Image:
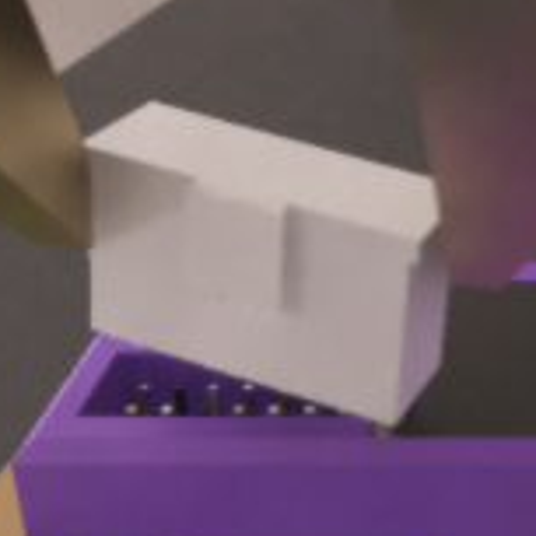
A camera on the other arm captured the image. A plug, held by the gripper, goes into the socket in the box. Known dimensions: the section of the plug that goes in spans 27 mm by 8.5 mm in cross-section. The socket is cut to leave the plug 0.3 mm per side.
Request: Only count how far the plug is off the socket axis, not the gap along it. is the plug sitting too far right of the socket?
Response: yes
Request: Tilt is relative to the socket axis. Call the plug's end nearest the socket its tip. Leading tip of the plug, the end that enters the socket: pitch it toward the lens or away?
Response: Toward the lens
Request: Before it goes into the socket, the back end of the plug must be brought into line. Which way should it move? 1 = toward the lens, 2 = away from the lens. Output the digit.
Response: 2
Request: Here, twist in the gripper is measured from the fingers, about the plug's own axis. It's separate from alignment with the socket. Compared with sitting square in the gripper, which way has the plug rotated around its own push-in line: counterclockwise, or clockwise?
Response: It has rotated clockwise, by 16.7 degrees.
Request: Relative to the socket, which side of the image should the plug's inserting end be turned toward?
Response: Right
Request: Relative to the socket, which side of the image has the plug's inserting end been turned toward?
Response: Left
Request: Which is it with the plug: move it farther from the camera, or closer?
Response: Move it farther from the camera, 3 mm.
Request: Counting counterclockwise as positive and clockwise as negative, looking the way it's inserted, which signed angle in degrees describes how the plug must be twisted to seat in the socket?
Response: 16.3°
